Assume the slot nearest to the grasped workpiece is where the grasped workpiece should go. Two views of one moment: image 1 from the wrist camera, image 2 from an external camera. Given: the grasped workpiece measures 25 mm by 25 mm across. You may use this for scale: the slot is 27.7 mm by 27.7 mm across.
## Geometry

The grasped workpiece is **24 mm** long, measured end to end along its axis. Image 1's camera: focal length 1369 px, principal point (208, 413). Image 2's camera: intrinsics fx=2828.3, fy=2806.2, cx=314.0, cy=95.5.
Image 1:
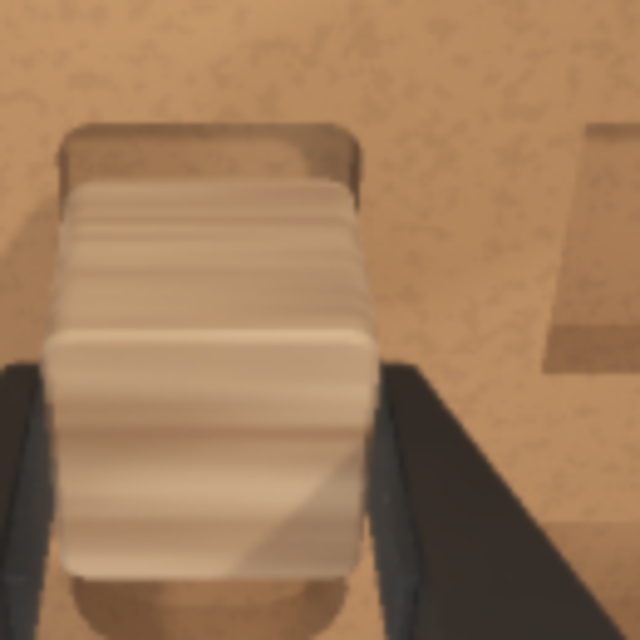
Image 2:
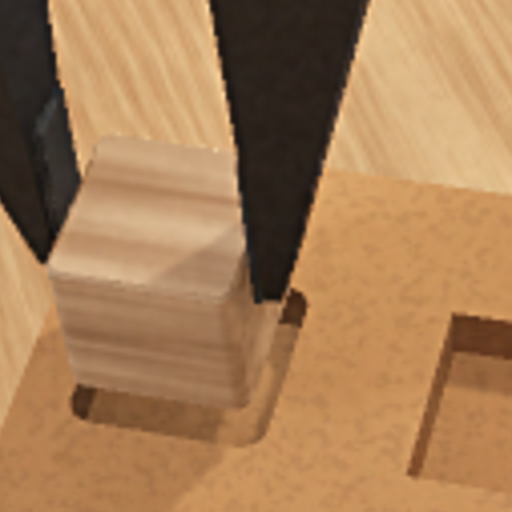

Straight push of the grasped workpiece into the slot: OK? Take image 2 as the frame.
Yes. It's lined up and straight, so slide it straight in.
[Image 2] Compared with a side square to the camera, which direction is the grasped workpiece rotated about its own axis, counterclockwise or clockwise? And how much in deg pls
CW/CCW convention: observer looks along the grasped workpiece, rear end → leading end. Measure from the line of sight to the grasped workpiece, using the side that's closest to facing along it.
clockwise, 24.5°
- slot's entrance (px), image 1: (209, 256)
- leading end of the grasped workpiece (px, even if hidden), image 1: (210, 299)
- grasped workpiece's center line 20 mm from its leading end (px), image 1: (210, 435)
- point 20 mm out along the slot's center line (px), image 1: (209, 380)
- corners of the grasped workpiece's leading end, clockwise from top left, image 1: (73, 184), (347, 184), (332, 401), (88, 401)
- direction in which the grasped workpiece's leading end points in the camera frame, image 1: [0.00, -0.61, 0.79]
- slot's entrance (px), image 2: (190, 353)
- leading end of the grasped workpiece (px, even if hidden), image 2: (184, 327)
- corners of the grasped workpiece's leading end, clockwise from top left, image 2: (126, 247), (291, 273), (245, 410), (74, 382)
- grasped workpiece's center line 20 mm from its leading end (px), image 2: (167, 233)
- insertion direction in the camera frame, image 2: [0.08, 0.67, 0.74]
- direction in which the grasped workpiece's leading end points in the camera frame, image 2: [0.08, 0.67, 0.74]
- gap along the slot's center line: 6.6 mm
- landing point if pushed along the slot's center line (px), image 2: (189, 356)
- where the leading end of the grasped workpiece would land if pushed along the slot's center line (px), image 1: (210, 261)
